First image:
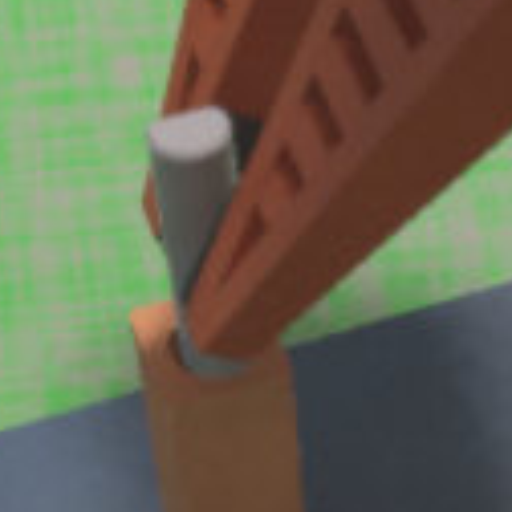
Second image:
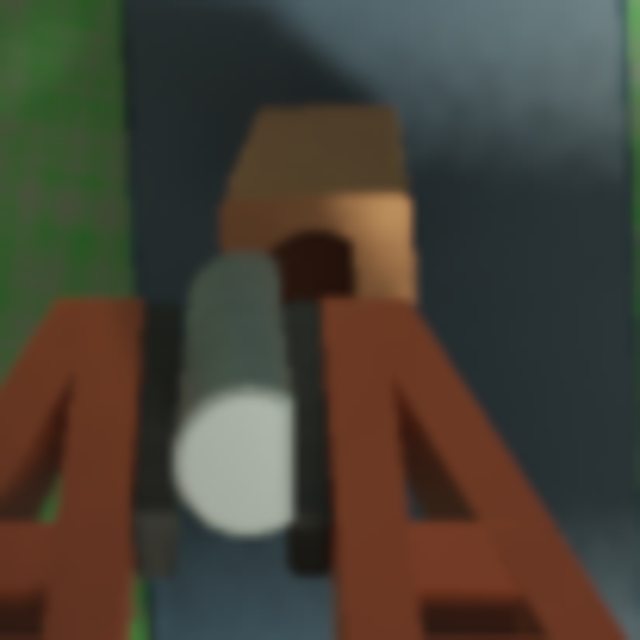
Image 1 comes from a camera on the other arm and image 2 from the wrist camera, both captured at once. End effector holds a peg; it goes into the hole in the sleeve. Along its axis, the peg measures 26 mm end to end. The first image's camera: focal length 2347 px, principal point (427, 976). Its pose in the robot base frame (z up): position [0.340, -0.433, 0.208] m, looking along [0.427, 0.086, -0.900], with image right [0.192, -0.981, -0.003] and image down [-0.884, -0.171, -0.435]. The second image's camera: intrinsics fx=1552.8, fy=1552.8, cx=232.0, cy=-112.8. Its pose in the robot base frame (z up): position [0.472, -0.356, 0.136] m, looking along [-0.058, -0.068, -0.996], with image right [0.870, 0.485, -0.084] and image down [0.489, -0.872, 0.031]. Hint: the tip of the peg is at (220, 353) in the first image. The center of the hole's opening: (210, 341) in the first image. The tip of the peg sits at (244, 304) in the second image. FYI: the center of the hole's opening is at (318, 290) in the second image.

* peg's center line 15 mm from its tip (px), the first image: (201, 226)
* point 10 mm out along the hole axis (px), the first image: (200, 266)
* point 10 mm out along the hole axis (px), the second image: (313, 339)
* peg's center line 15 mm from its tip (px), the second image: (246, 386)
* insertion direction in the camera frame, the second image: [0.08, -0.03, 1.00]
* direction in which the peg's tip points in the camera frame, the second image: [0.00, -0.03, 1.00]
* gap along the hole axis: 3 mm
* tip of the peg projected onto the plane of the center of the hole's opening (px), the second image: (248, 289)
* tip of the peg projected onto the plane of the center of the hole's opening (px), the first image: (223, 377)
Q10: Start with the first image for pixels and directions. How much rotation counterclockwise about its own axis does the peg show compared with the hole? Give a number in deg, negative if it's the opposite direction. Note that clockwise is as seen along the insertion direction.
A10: -2.5
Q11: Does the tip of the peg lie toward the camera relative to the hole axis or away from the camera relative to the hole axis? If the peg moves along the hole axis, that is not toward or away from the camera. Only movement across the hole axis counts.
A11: toward
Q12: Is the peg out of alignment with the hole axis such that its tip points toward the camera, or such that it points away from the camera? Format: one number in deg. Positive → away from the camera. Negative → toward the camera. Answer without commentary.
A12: -4.7
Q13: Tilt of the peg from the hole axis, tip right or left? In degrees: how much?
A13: 1.1 degrees right
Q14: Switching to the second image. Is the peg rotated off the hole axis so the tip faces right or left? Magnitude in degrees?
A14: 4.7 degrees left
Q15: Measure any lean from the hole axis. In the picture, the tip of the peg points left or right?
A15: left
